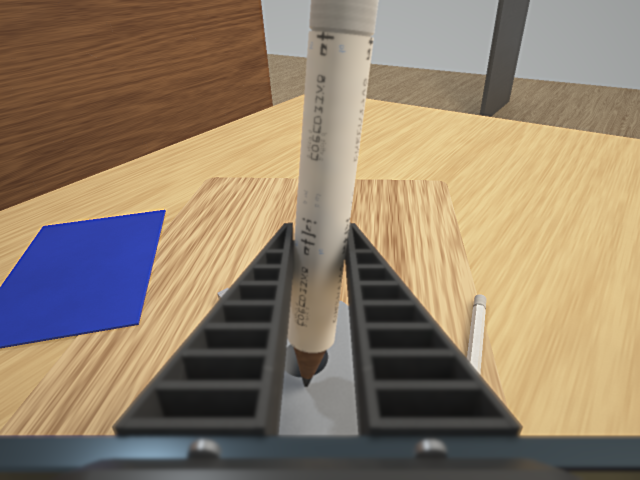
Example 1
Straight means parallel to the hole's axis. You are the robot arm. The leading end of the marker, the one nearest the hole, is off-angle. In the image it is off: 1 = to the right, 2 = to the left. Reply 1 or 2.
2
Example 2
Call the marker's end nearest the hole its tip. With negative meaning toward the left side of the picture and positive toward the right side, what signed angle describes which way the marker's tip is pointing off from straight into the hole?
-8.9°
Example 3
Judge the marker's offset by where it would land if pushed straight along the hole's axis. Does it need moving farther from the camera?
Yes.
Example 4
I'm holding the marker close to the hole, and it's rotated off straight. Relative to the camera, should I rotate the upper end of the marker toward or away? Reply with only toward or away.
toward
